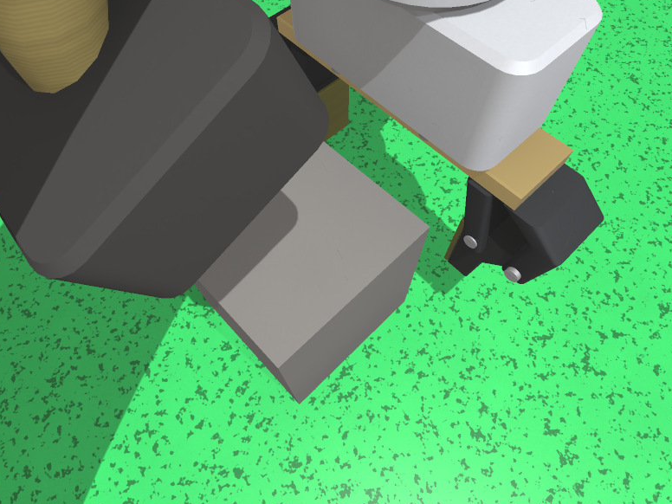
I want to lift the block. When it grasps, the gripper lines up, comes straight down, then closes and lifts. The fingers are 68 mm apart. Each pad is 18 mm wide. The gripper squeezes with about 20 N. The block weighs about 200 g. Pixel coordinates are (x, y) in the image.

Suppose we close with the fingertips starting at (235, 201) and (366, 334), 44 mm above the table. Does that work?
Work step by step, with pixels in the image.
Way in: clear.
The fingers overlap it by 19 mm from their tips.
Width at the pads: 58 mm
Once gripped, the pads press on it head-on.
Weight: about 200 g
Center of mass: (299, 271), 2 mm horizontally from the middle of where it's gripped
The pads can hold that.
Answer: Yes.
